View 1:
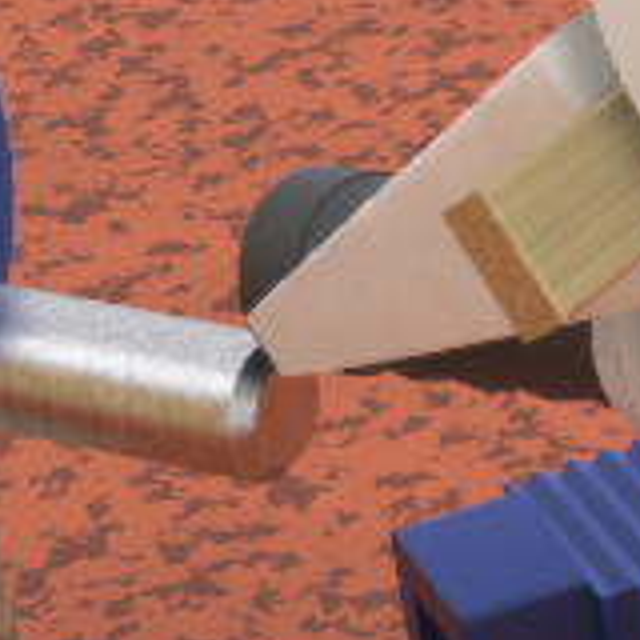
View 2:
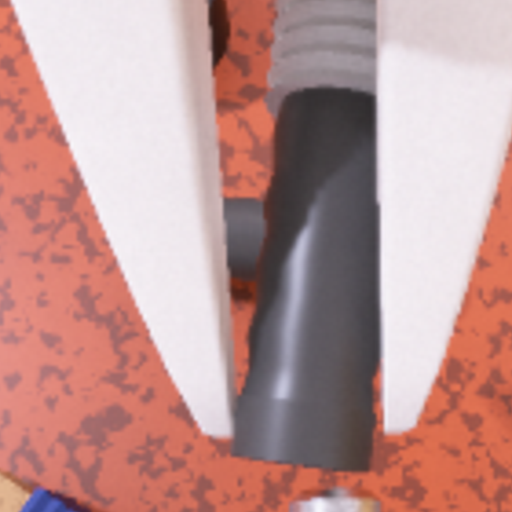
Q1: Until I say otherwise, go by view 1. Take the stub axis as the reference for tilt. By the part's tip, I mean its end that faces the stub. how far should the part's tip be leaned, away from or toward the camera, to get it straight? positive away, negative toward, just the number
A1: -12°
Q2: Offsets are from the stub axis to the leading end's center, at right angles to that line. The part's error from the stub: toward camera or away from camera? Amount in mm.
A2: Toward camera, 4.3 mm.
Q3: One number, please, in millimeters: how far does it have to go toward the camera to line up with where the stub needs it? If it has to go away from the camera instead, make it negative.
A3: -4.3 mm
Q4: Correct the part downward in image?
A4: Yes
